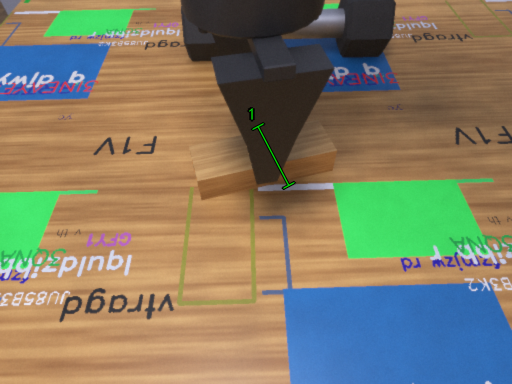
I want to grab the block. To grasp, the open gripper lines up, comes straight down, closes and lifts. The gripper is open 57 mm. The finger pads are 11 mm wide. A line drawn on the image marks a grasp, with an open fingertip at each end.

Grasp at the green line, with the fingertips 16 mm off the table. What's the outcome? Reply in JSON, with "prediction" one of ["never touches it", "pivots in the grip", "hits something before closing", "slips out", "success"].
{"prediction": "success"}
